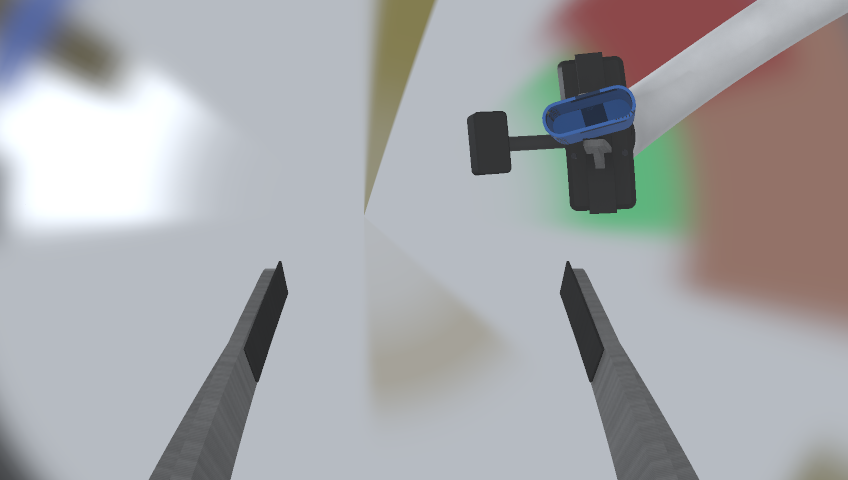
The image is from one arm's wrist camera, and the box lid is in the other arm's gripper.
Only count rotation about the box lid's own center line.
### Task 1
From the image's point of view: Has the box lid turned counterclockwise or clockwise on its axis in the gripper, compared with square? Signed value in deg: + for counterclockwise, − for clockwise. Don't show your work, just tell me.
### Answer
11
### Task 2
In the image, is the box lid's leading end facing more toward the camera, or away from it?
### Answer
Toward
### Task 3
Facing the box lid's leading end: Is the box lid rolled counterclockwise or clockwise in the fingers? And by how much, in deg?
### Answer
Counterclockwise, 11 degrees
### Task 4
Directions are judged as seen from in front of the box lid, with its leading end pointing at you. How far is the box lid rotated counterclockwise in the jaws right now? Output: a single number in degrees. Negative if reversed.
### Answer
11
